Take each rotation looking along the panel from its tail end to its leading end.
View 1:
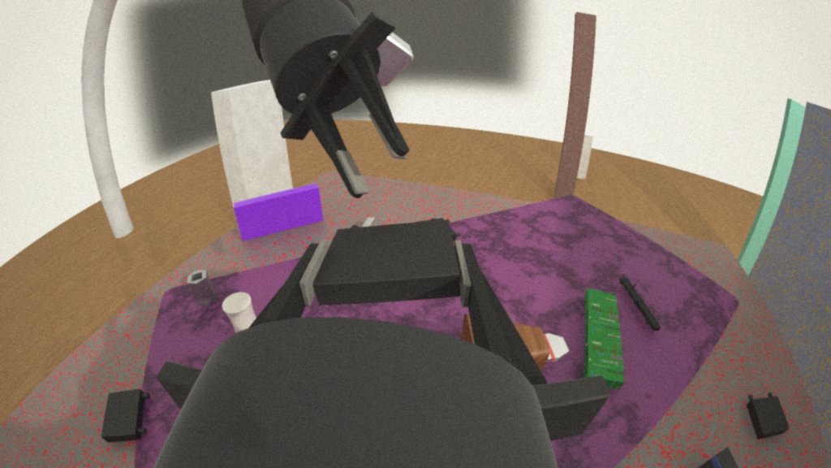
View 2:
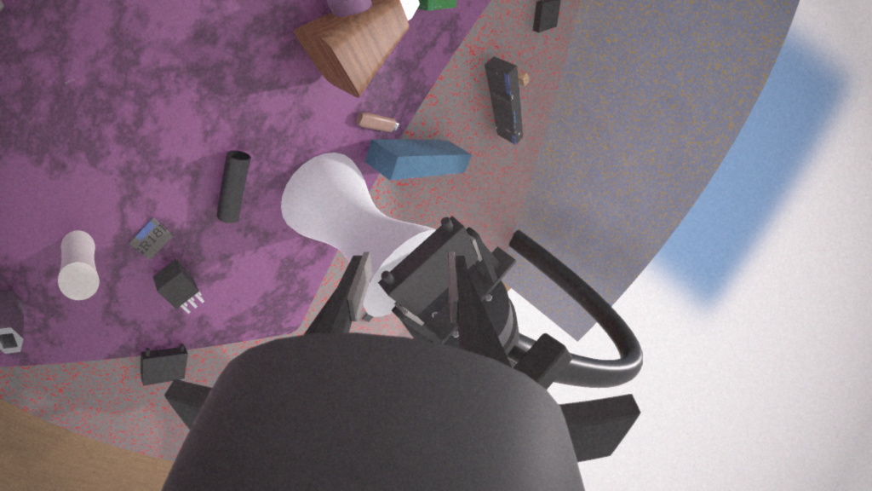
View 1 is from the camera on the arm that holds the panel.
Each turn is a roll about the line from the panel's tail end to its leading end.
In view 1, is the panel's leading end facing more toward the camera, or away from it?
Away
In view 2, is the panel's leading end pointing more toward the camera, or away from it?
Toward
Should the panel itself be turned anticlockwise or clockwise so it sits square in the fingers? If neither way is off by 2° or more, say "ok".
Clockwise
